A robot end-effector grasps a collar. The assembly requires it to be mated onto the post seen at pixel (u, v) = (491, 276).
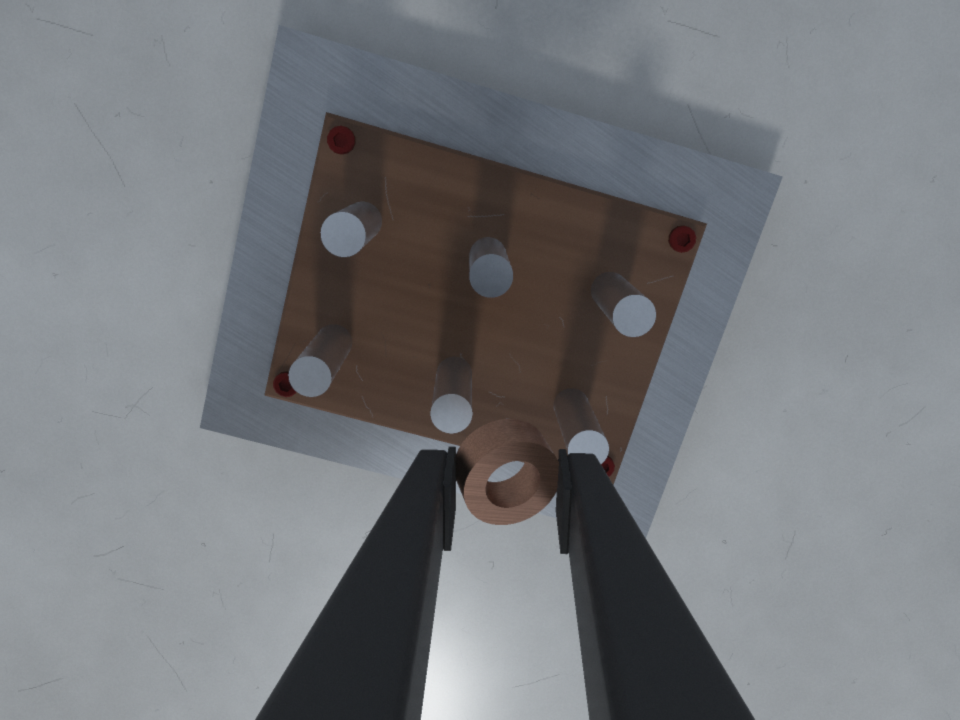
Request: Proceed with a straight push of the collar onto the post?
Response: Not yet. Tilt the collar's rear end 15° left and 13° toward the top of the picture, pivoting on its leading end. Shift the collar 1.2 mm left and 32.5 mm toward the top of the picture. Then slide it straight on.

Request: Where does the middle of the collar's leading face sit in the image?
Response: (500, 459)

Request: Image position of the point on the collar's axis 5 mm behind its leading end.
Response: (507, 474)

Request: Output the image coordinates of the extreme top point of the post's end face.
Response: (491, 254)

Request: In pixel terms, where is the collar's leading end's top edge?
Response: (503, 418)

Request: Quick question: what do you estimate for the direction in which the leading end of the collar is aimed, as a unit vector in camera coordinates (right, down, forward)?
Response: [-0.27, -0.46, 0.84]

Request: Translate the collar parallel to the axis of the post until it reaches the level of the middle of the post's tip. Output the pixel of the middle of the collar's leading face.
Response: (495, 414)
